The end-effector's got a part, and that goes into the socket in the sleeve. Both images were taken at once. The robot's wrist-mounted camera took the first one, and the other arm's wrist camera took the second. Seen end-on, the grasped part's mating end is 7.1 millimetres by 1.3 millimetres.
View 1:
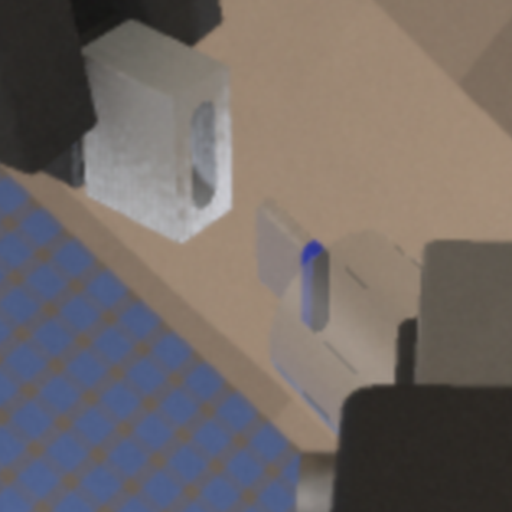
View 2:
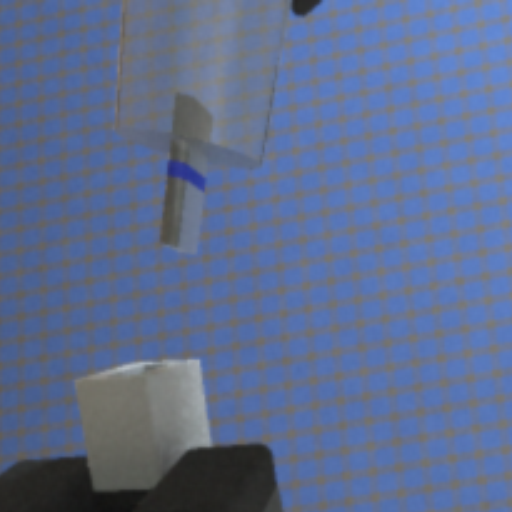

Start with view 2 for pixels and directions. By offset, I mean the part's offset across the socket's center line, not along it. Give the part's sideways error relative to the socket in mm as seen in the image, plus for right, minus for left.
+3.9 mm
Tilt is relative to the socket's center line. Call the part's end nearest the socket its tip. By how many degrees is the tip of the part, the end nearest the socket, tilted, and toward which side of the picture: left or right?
15° to the left
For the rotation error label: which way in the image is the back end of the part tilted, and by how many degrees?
Right, 15°
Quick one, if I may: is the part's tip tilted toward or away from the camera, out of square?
Toward
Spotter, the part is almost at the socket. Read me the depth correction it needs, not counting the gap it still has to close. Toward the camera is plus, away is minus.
-1.6 mm
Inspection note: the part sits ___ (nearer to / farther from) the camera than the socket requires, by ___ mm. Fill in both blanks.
Nearer to, 1.6 mm
